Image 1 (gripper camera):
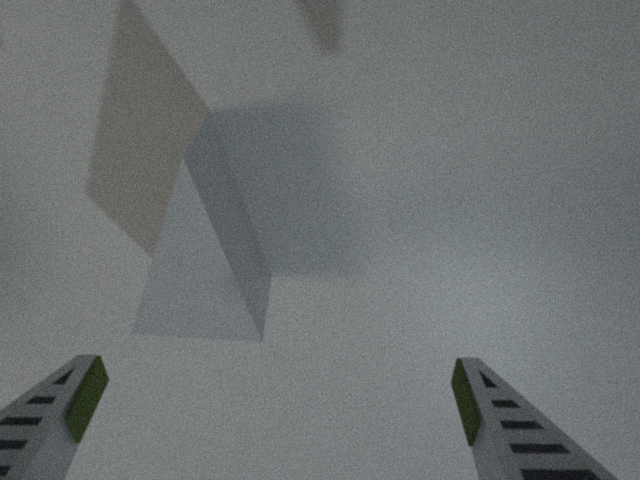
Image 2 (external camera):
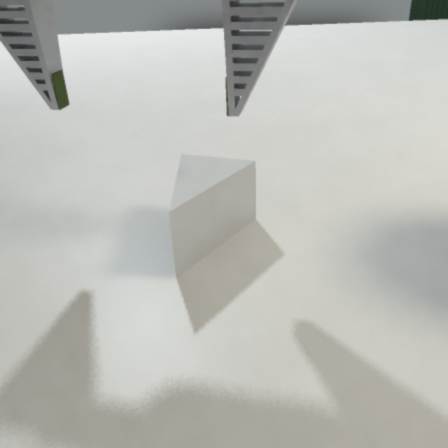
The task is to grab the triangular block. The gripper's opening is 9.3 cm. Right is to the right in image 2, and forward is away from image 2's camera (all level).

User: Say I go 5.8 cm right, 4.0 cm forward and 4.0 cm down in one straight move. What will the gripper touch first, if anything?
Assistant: Nothing
